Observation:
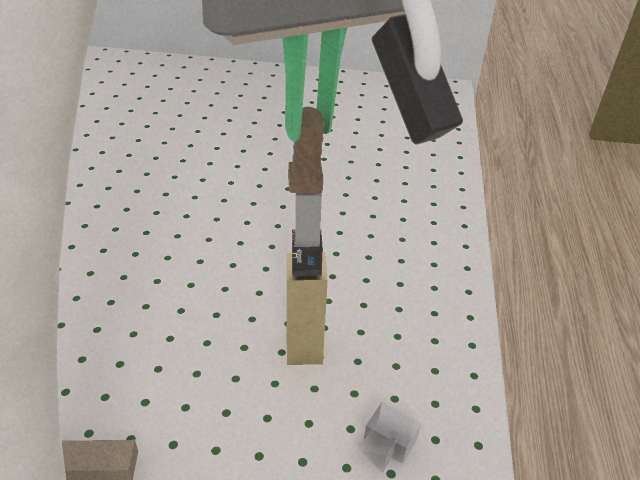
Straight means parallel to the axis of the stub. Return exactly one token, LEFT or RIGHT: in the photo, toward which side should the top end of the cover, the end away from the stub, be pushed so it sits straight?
LEFT
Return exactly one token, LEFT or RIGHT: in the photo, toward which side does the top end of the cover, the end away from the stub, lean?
RIGHT
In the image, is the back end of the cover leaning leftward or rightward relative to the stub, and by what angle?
Rightward, 3°
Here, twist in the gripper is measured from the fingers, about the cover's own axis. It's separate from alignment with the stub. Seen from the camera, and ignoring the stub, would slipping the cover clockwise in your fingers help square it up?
No
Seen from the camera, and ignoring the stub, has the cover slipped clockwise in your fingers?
Yes
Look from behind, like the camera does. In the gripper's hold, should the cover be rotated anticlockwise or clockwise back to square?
It should be rotated anticlockwise by 27 degrees.
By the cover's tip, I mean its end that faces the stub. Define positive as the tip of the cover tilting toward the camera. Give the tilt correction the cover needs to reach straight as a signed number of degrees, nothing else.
-2
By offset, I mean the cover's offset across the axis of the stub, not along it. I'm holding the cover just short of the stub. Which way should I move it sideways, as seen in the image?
Right.
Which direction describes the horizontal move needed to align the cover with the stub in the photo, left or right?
Right
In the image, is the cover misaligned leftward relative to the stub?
Yes
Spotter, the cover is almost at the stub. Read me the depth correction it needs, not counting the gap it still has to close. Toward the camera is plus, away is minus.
-4 mm
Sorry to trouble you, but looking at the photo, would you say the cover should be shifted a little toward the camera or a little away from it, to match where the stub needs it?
away
